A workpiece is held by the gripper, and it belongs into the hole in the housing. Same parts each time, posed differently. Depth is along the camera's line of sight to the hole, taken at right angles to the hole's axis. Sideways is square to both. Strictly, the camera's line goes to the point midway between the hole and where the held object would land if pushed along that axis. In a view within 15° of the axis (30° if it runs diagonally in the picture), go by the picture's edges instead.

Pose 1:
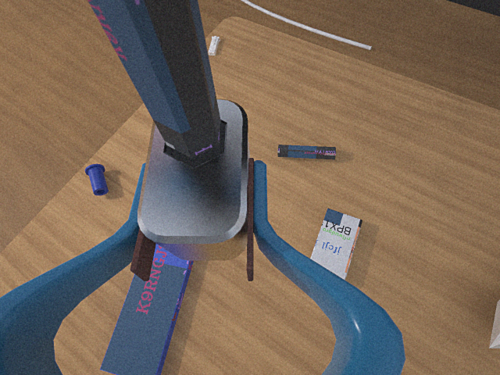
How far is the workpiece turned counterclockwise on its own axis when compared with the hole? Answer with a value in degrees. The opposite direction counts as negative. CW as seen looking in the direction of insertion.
0

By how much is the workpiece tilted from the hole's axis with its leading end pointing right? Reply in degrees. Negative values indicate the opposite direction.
0
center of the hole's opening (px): [196, 137]
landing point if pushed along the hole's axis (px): [196, 137]
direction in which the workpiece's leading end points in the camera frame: [0.00, 0.40, 0.92]

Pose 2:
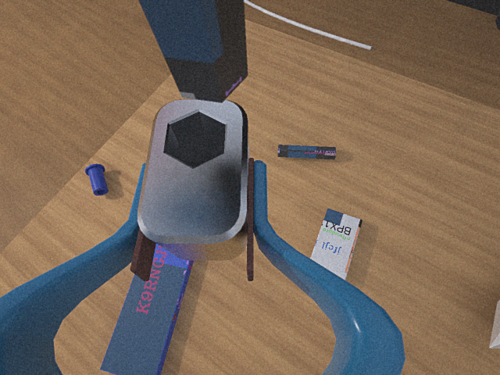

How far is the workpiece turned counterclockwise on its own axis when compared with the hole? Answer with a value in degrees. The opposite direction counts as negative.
21

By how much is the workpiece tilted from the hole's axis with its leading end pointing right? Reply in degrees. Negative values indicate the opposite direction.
2
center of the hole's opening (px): [196, 137]
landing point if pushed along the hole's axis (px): [222, 135]
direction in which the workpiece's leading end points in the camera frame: [0.00, 0.28, 0.96]

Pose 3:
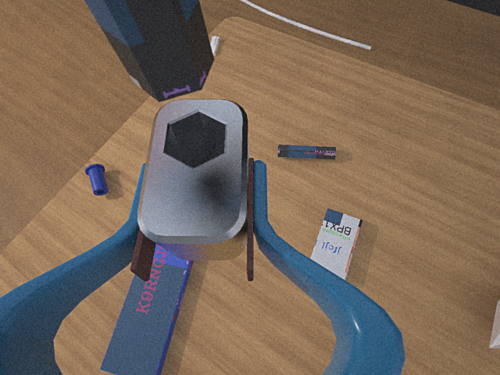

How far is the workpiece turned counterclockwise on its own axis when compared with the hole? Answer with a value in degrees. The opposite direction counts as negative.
-13

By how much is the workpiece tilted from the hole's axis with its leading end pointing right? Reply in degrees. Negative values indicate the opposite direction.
3
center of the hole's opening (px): [196, 137]
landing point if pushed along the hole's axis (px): [199, 143]
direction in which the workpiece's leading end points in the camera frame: [0.09, 0.46, 0.88]

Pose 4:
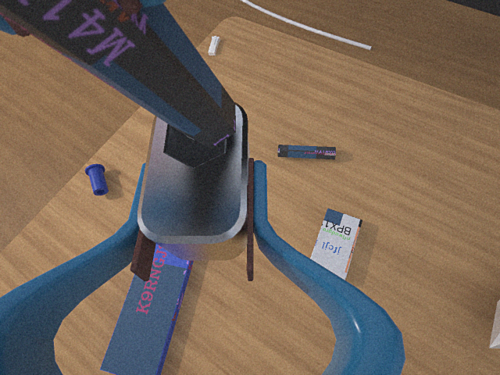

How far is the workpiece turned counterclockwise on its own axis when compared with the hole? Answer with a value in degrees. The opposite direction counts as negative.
0

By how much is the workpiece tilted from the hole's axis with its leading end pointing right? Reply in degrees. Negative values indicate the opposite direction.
17
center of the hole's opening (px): [196, 137]
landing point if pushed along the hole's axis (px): [212, 126]
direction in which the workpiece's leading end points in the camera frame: [0.22, 0.14, 0.97]
